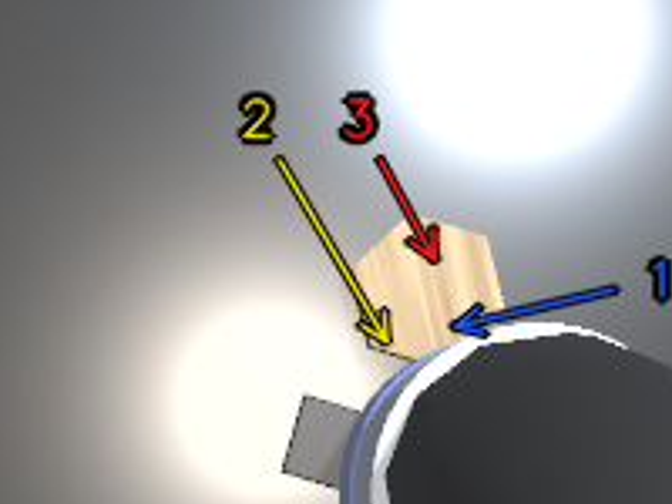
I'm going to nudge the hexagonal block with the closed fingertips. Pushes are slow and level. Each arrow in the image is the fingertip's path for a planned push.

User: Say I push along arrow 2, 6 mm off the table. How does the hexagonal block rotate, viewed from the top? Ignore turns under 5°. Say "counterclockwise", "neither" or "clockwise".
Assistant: counterclockwise
